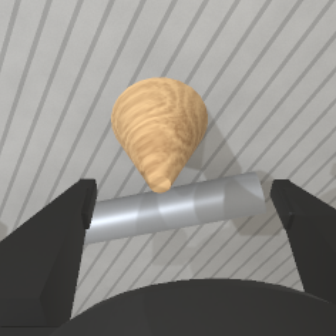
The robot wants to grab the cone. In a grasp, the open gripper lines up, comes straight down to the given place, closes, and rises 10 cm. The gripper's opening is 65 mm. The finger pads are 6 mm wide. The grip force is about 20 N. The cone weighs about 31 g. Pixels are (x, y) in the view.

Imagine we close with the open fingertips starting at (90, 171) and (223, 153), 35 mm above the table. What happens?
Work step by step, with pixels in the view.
Way in: clear.
The fingers overlap it by 17 mm from their tips.
Width at the pads: 23 mm
Once gripped, the pads press on it about 25° from head-on.
Weight: about 31 g
Center of mass: (159, 137), 1 mm horizontally from the middle of where it's gripped
The pads can hold that.
Answer: It's held firmly, and lifts cleanly.
